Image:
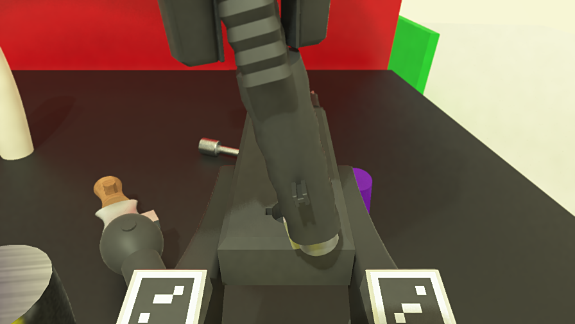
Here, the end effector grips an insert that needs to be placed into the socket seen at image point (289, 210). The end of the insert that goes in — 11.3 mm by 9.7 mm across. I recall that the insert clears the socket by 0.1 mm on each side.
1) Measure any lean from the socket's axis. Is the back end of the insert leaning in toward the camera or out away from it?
toward
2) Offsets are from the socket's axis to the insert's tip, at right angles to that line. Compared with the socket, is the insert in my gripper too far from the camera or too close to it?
It's too close to the camera.
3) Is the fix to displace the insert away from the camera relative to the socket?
Yes
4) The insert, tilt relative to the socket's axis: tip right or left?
right
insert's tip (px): (318,240)
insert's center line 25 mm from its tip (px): (294,156)
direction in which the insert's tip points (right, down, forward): [0.24, 0.80, 0.55]
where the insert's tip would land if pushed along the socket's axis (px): (318,248)
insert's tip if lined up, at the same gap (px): (289,203)
